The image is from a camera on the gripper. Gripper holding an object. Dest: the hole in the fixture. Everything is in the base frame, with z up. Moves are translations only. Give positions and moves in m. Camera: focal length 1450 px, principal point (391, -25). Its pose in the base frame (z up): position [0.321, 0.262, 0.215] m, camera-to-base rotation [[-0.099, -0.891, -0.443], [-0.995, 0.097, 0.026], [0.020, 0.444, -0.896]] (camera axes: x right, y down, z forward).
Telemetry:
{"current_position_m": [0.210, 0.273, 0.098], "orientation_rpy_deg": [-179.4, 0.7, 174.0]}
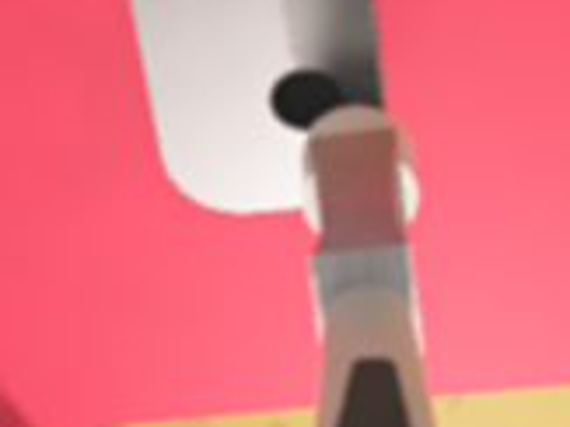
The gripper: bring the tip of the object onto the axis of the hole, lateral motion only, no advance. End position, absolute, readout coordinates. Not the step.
[0.215, 0.280, 0.098]
